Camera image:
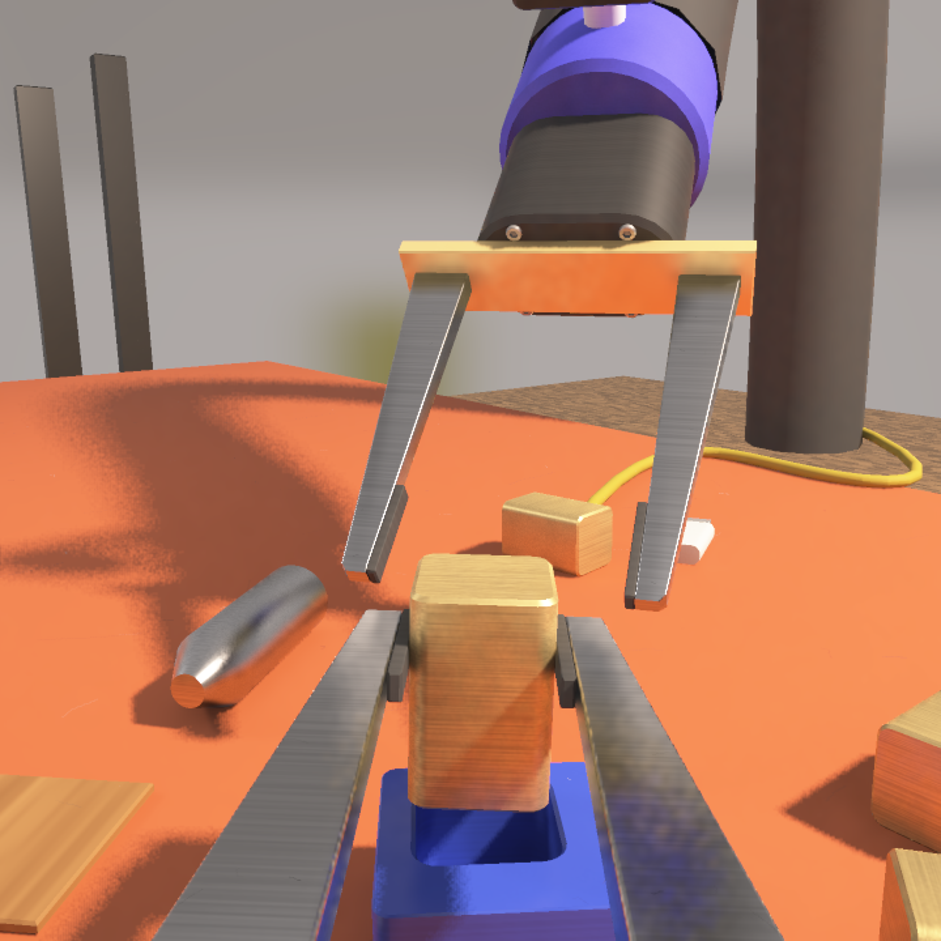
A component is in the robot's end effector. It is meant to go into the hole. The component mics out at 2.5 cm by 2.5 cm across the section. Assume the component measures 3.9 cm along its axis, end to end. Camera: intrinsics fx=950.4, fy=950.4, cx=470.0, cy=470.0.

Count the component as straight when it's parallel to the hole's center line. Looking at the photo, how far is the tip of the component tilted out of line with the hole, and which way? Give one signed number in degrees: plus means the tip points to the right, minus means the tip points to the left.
-2°

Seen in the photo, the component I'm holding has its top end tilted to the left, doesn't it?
No

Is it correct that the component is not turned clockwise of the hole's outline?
No

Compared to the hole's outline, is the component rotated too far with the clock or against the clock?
with

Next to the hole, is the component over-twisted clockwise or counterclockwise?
clockwise

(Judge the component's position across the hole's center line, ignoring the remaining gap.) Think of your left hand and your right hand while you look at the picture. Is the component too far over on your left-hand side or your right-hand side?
It's too far over on the left-hand side.

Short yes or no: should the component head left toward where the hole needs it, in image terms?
No
